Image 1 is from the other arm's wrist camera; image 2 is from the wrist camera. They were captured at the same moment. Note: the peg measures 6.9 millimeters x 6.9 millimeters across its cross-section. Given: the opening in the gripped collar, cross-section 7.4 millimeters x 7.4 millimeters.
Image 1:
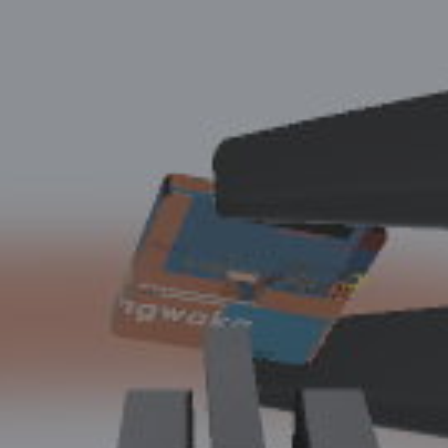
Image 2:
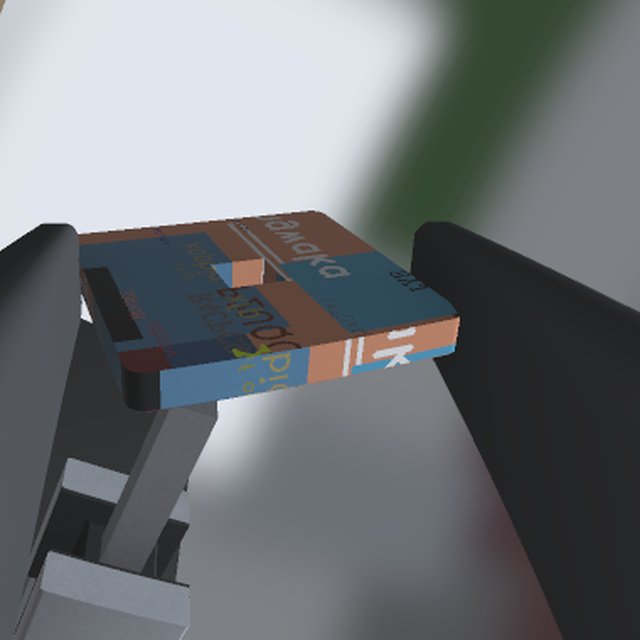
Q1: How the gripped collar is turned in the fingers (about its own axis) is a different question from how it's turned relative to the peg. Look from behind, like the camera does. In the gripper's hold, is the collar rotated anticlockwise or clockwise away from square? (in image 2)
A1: It's rotated anticlockwise by 16 degrees.

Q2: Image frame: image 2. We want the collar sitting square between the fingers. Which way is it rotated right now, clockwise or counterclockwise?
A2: Right now it's rotated counterclockwise, by 16°.

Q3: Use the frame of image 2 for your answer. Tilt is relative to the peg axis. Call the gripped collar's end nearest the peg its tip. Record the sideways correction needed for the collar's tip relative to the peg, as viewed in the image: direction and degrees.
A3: Left, 20°

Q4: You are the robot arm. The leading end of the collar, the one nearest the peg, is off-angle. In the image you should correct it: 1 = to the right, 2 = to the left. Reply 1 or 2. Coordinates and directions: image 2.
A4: 2

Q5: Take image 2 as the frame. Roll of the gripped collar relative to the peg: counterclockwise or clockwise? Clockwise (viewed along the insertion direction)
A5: Counterclockwise

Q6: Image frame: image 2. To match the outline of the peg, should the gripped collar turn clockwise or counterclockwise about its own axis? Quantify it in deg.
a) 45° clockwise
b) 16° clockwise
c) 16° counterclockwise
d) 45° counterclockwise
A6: b

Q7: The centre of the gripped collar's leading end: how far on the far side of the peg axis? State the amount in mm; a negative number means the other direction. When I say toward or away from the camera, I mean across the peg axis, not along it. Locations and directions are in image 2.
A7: -4

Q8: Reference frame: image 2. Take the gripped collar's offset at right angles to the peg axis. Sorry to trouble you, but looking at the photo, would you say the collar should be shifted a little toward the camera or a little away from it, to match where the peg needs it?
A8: away
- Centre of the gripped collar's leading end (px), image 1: (243, 287)
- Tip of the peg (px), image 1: (225, 343)
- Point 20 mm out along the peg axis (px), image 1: (219, 280)
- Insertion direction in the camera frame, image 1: [0.03, 0.42, -0.91]
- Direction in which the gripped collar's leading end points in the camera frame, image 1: [0.03, 0.71, -0.70]
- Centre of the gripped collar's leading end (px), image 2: (246, 307)
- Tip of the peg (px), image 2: (194, 397)
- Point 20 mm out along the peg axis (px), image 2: (248, 278)
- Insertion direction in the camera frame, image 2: [-0.34, 0.89, 0.29]
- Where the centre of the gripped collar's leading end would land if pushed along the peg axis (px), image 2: (196, 415)
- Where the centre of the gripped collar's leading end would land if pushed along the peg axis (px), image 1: (252, 344)

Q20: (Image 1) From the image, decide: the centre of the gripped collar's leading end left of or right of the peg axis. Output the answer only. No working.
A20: Right

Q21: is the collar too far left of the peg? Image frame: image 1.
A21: no

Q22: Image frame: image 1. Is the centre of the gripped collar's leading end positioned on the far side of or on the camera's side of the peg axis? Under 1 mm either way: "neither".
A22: neither

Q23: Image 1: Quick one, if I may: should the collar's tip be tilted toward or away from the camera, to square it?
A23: Toward
